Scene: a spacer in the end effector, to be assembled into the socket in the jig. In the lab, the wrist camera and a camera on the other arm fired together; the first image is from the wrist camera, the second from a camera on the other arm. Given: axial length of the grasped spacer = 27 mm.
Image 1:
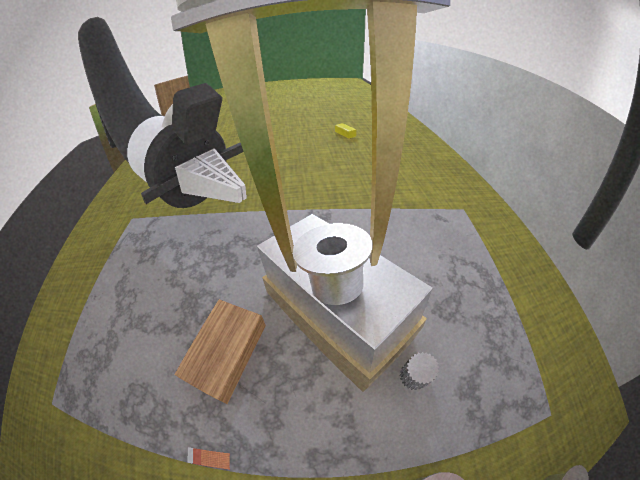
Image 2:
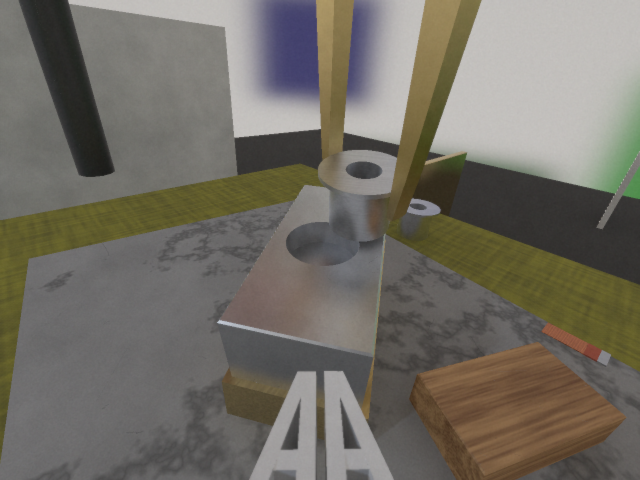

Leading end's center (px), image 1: [337, 284]
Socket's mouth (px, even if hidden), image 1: [336, 262]
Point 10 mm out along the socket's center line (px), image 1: [336, 250]
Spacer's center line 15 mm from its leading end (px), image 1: [334, 264]
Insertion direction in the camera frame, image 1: [0.09, 0.76, 0.64]
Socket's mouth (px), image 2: [322, 241]
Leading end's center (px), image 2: [358, 221]
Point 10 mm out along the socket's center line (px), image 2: [323, 223]
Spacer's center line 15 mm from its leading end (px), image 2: [361, 195]
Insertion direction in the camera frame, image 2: [-0.03, 0.81, 0.59]
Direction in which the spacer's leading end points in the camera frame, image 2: [0.00, 0.75, 0.66]
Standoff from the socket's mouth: 4 mm
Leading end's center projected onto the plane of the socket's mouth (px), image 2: [357, 227]
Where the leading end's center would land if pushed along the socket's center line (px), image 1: [337, 288]
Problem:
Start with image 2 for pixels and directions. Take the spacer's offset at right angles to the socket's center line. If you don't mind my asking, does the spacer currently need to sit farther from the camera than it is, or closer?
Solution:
closer
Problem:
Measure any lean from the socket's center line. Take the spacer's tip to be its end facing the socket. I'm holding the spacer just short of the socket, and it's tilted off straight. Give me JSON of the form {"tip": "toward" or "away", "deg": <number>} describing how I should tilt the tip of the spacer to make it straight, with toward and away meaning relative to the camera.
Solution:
{"tip": "toward", "deg": 5.3}
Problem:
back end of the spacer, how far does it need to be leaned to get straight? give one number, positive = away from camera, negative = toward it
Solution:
+5.3°
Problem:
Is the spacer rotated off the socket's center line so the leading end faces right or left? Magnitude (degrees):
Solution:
1.2 deg right
